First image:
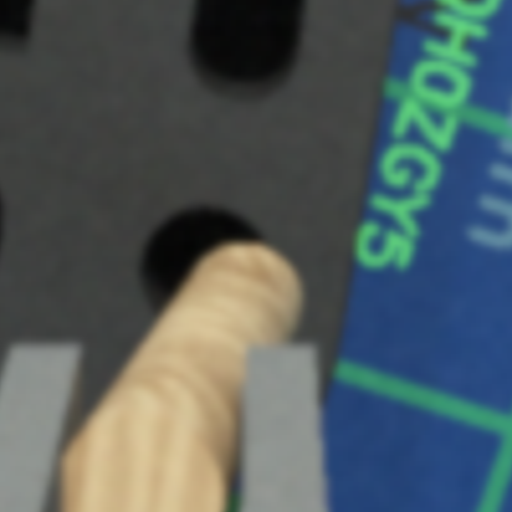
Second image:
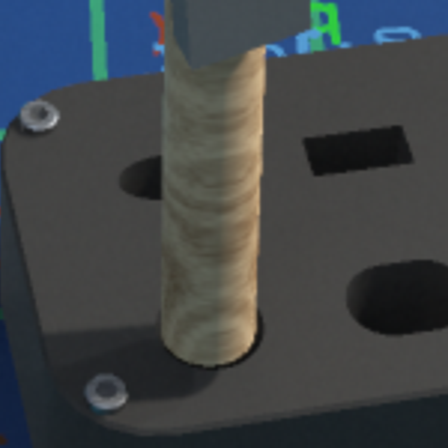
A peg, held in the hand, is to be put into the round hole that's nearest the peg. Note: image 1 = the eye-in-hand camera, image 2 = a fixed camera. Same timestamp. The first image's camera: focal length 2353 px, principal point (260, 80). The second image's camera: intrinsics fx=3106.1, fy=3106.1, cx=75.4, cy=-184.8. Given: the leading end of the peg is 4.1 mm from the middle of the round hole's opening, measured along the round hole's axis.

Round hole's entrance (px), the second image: (210, 326)
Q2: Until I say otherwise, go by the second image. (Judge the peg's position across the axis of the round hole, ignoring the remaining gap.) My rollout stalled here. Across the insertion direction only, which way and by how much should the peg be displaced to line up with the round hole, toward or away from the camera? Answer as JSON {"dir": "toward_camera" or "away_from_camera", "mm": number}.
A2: {"dir": "away_from_camera", "mm": 3.8}
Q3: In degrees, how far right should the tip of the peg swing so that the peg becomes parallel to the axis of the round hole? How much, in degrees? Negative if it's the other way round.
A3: -1.9
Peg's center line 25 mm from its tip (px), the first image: (212, 361)
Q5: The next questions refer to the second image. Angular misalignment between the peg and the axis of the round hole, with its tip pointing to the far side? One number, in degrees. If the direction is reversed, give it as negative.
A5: -5.0
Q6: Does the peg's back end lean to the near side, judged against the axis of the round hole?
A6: No
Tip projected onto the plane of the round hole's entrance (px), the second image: (206, 354)
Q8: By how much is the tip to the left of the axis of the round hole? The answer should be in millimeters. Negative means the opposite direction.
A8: +0.2
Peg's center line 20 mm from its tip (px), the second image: (211, 192)
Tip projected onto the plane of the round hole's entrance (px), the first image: (244, 292)
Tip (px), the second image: (207, 330)
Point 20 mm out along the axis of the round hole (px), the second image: (218, 203)
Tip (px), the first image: (244, 301)
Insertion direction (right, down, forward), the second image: [-0.02, 0.74, 0.68]
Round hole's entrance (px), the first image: (205, 271)
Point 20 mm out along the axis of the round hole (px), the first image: (200, 316)
